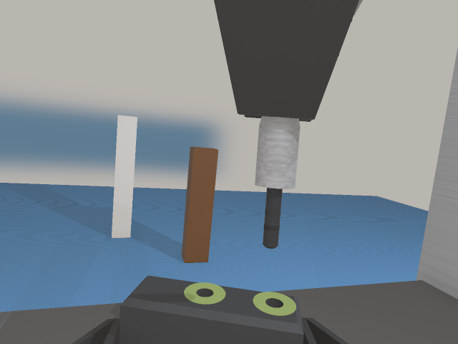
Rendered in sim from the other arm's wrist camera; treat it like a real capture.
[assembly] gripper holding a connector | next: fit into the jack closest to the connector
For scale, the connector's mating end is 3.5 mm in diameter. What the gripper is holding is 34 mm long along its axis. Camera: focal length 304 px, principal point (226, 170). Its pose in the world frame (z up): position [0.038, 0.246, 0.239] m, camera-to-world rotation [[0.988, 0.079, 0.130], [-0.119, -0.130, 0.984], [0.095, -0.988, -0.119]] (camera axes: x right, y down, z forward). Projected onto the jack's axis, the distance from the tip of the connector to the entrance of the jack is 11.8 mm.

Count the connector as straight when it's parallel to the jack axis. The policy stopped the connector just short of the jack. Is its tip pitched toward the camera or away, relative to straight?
Its tip is pitched toward the camera.
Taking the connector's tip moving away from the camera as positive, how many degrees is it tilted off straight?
-1.9°
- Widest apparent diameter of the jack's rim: 18 px
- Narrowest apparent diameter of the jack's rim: 9 px
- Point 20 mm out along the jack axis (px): (282, 215)
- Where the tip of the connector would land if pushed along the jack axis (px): (265, 295)
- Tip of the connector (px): (270, 246)
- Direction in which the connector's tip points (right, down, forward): [-0.06, 0.99, 0.08]
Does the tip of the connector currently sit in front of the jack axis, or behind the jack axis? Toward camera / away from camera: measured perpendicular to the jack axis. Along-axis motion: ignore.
Behind
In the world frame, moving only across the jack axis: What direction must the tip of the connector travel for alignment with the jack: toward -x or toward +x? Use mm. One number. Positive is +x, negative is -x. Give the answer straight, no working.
+1.2
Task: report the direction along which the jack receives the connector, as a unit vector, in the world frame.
[0.02, -0.01, -1.00]
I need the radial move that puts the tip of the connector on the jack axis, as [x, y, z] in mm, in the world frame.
[1.2, -3.1, 0.1]
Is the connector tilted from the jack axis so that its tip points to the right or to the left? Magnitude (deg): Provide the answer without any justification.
Right, 0.9 degrees
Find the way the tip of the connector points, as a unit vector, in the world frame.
[0.03, -0.04, -1.00]
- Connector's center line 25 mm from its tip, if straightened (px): (280, 136)
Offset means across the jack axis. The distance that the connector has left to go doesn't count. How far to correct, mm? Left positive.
-2.1 mm
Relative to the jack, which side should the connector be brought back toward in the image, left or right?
Right
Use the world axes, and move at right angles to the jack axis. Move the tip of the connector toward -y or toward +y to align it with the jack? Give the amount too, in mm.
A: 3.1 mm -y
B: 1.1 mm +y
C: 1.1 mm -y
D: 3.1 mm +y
A
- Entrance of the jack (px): (274, 303)
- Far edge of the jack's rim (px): (274, 298)
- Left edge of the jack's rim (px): (265, 301)
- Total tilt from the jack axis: 2.1 degrees
